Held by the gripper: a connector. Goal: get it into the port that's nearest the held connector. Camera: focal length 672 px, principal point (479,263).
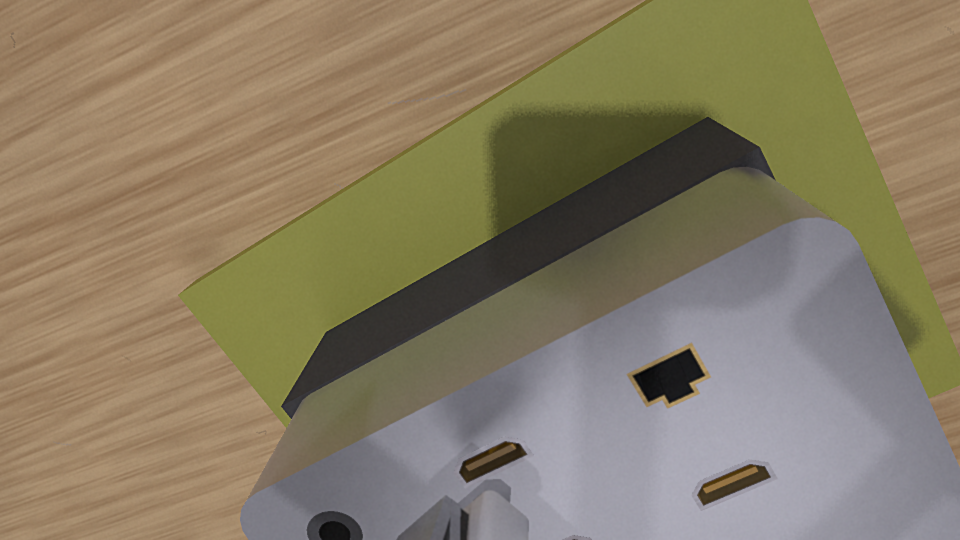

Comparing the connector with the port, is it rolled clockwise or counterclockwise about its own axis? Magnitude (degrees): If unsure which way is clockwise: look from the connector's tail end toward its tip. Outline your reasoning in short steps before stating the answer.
Across its tip, its midline runs from (467,493) to (485,508)
Matched to the port, that would run from (470,492) to (483,509)
So it's rolled about 16° counterclockwise
Answer: counterclockwise, 16 degrees

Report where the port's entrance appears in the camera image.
(490,460)

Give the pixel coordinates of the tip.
(476,501)

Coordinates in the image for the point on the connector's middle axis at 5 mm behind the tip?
(474,519)

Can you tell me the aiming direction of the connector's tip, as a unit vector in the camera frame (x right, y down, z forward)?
[0.10, -0.33, 0.94]

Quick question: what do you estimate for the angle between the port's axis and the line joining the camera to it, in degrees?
37 degrees

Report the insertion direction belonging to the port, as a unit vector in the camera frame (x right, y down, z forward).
[0.06, -0.36, 0.93]

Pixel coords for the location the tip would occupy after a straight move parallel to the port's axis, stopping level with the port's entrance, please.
(480,461)
